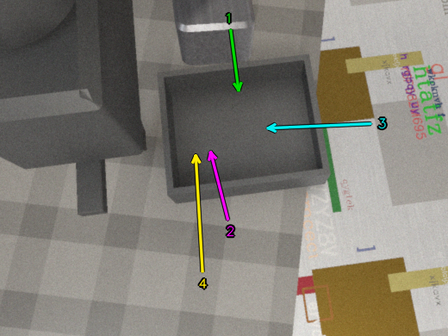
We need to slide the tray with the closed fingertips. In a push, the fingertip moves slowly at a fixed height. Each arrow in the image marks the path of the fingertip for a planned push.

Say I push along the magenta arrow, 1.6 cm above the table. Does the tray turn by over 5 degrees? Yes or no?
Yes
